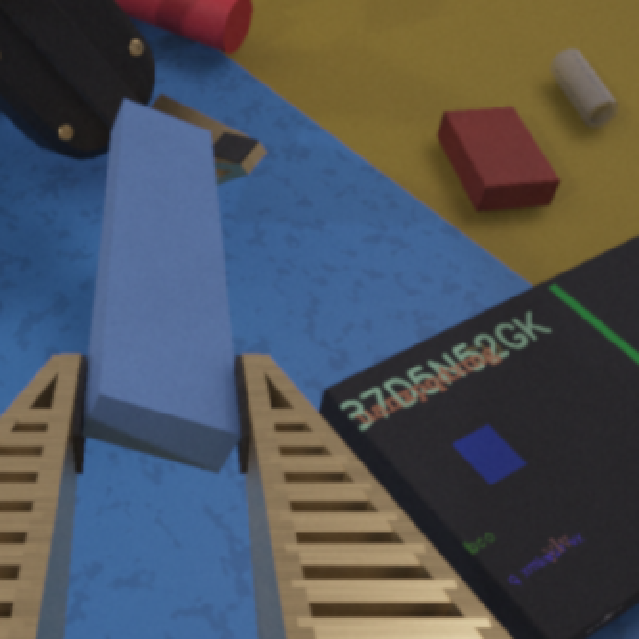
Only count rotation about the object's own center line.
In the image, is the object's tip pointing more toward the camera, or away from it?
away
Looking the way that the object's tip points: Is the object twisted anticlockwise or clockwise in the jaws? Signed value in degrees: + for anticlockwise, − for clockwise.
-21
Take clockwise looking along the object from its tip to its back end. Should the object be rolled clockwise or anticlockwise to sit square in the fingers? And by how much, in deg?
clockwise, 21°
